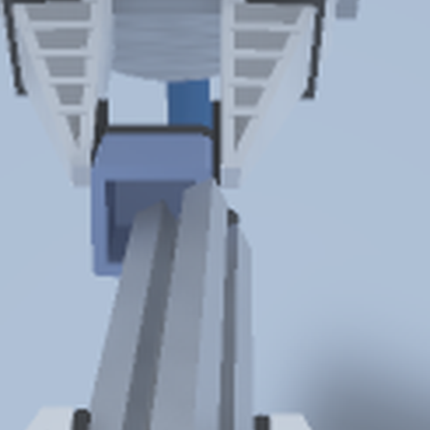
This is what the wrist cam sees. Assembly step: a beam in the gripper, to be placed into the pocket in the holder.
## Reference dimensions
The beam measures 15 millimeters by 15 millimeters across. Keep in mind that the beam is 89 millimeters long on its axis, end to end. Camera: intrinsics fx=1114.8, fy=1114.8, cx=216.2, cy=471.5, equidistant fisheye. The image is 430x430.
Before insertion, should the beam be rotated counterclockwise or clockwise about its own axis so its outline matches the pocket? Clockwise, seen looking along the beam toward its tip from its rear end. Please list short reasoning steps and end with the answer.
Across its tip, its midline runs from [156, 248] to [232, 213]
Matched to the pocket, that would run from [151, 229] to [237, 232]
So it's rolled about 28° counterclockwise
=> clockwise
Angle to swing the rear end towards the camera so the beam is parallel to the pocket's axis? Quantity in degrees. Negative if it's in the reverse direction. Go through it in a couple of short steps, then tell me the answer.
If it were straight, the beam would be seen about 20° from end-on
It's seen about 22° from end-on
Its rear end leans 22 - 20 = 2° away from the camera, so its tip points towards the camera
=> 2
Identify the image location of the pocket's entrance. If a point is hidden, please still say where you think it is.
[150, 222]
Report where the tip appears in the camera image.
[194, 230]
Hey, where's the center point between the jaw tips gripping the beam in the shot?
[172, 423]
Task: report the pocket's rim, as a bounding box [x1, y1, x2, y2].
[105, 180, 196, 264]
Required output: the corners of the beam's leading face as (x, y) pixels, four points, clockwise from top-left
[135, 212], [213, 176], [251, 248], [175, 282]
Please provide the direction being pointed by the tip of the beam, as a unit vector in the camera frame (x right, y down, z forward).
[0.02, -0.56, 0.83]
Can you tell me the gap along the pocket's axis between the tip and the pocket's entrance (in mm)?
2.3
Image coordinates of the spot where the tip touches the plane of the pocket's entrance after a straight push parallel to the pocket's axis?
[194, 226]
